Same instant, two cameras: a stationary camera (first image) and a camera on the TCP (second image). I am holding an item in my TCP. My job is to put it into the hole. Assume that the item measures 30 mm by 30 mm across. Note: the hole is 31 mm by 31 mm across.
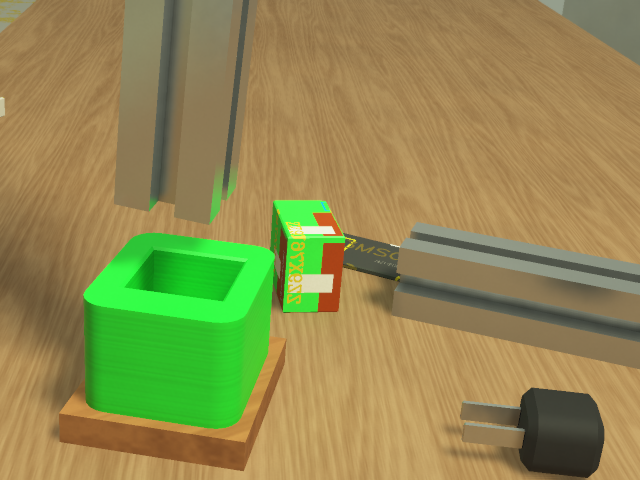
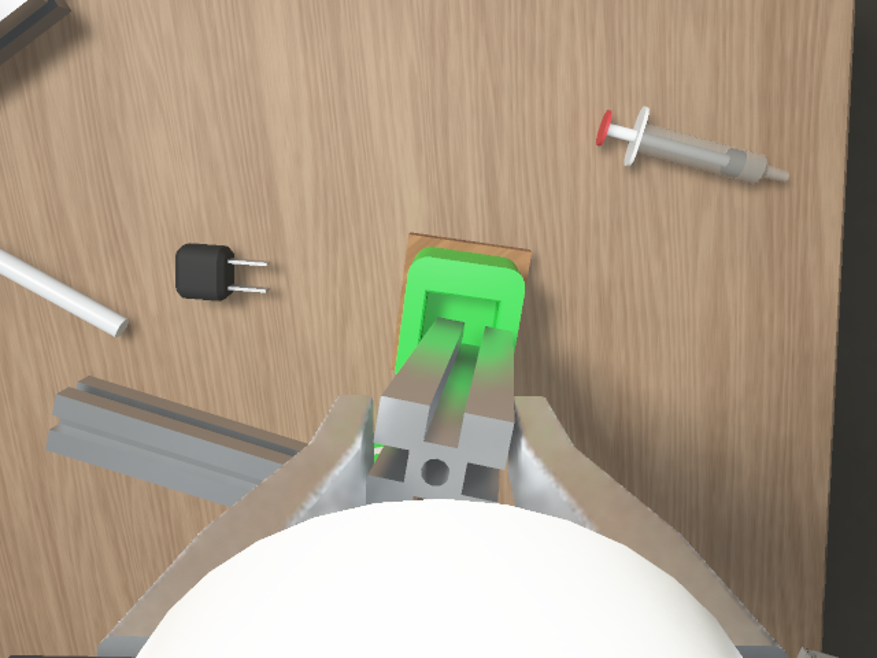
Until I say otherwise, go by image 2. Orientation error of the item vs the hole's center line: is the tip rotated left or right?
Right

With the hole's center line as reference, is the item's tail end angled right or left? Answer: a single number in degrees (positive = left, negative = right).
4

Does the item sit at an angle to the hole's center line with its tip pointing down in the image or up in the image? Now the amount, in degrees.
Down, 4 deg

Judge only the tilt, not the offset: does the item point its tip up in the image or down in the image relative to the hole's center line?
Down

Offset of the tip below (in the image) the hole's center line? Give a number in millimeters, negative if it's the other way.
5.7

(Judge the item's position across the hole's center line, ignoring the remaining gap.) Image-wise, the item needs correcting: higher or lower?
Higher

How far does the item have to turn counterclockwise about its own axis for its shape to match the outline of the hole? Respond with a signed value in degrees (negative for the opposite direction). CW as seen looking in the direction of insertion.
2

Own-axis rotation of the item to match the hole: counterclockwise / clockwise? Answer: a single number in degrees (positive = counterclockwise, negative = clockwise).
2

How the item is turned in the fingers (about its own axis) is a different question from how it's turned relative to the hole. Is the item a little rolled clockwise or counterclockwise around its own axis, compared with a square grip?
Clockwise
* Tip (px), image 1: (177, 195)
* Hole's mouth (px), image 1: (186, 272)
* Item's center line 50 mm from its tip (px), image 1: (190, 39)
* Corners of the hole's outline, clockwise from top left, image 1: (154, 247), (245, 259), (222, 299), (123, 286)
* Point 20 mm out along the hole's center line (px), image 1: (188, 213)
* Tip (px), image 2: (468, 361)
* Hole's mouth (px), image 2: (458, 332)
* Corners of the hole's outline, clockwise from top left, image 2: (427, 292), (500, 302), (488, 372), (417, 362)
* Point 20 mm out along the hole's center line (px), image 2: (457, 344)
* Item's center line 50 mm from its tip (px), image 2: (459, 392)
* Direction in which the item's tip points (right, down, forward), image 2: [0.12, -0.16, 0.98]
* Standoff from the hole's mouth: 23.6 mm
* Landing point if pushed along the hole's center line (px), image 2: (468, 345)
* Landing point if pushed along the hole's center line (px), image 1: (175, 263)

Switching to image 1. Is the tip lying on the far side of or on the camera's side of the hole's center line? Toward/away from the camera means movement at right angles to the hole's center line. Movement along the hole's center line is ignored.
Far side

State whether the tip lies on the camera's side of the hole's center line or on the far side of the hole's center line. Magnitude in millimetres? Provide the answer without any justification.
Far side, 6.2 mm
